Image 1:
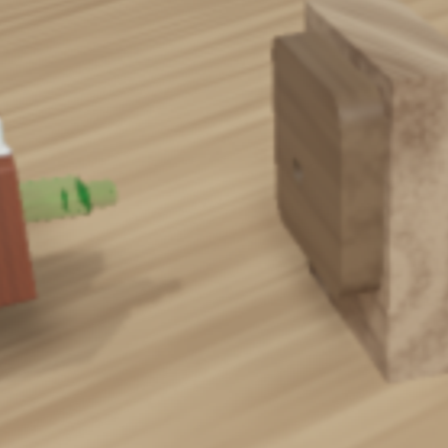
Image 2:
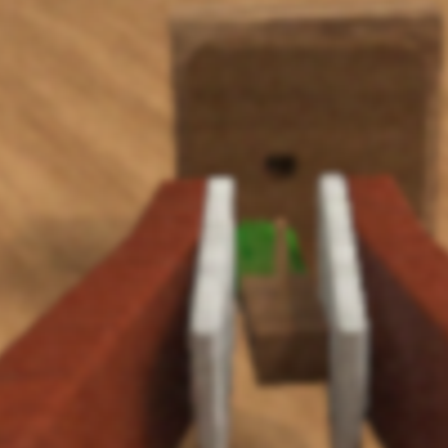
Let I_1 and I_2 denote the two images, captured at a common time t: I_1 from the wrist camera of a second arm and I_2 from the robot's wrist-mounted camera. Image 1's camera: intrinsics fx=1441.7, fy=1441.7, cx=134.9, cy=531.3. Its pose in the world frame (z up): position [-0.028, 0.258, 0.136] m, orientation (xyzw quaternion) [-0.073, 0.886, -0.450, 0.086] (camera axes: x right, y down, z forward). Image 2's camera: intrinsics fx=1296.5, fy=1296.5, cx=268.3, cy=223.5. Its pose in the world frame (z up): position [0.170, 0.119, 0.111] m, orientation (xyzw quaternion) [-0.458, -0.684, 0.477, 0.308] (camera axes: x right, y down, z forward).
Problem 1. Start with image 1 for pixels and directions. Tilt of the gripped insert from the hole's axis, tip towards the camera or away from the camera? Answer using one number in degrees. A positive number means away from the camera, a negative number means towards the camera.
+7

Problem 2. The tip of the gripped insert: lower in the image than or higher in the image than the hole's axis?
Higher

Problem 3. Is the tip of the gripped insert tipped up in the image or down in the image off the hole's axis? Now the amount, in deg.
Down, 2 degrees

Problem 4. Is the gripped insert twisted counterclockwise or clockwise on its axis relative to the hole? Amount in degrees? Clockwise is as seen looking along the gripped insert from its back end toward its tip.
Unclear from this view: somewhere between 5 degrees clockwise and 31 degrees counterclockwise. A closer look or another angle would help.
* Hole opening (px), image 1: [298, 172]
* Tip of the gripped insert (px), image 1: [113, 190]
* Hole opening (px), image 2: [281, 164]
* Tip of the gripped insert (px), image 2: [254, 231]
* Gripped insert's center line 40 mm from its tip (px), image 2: [290, 346]
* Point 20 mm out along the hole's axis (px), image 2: [282, 210]
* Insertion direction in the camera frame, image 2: [0.00, -0.36, 0.93]
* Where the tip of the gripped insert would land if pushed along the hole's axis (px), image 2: [256, 163]
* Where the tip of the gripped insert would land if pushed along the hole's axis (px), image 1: [291, 162]

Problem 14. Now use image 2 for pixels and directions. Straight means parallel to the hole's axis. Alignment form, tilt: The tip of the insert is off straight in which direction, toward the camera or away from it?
The tip is off straight by 4° away from the camera.

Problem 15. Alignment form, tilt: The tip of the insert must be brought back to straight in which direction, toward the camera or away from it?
The tip must be brought back 4° toward the camera.
